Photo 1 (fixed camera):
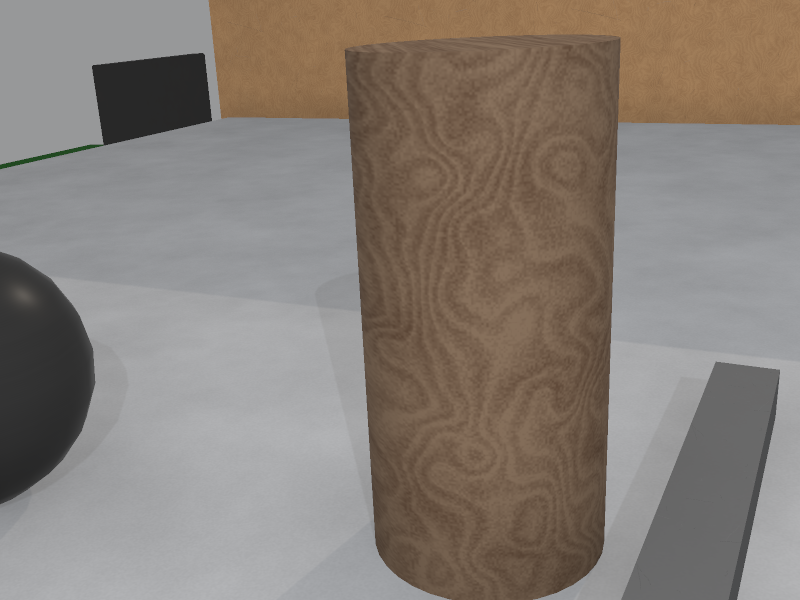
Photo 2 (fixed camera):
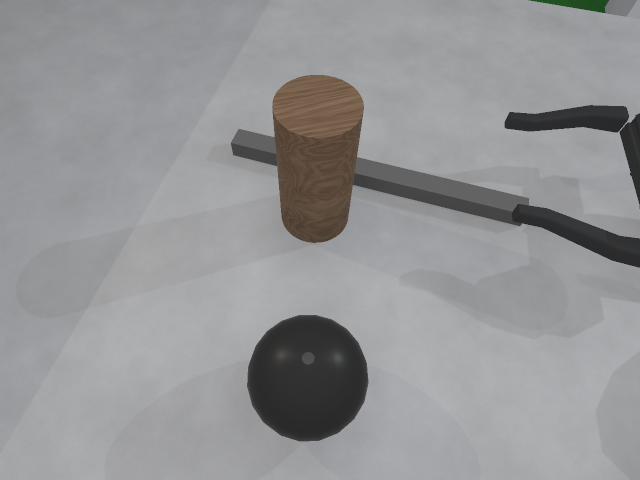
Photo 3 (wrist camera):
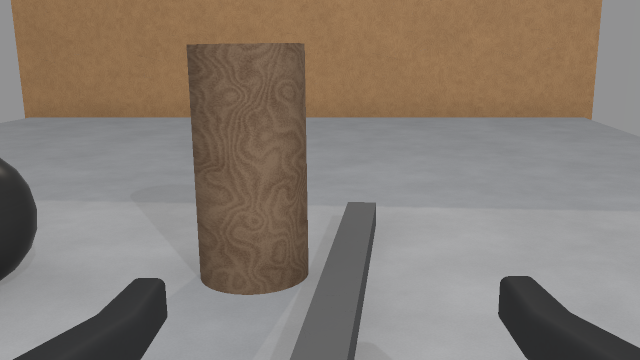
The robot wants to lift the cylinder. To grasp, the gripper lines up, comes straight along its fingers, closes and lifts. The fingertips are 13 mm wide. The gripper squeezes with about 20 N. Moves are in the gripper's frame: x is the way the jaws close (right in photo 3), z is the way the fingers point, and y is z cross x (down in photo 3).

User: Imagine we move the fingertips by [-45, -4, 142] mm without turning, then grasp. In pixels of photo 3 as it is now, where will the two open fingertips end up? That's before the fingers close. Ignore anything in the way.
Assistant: [154, 175] and [328, 174]

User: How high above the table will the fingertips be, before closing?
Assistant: 55 mm

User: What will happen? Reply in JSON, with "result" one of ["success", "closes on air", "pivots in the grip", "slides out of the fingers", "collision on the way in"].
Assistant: {"result": "success"}

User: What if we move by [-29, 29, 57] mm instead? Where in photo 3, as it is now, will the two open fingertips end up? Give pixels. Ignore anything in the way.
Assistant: [137, 308] and [373, 307]

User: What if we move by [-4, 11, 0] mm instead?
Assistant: [154, 336] and [481, 335]

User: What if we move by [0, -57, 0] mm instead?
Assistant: [150, 82] and [511, 78]

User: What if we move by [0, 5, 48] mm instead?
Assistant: [205, 256] and [458, 254]

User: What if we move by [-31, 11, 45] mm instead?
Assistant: [114, 275] and [368, 274]
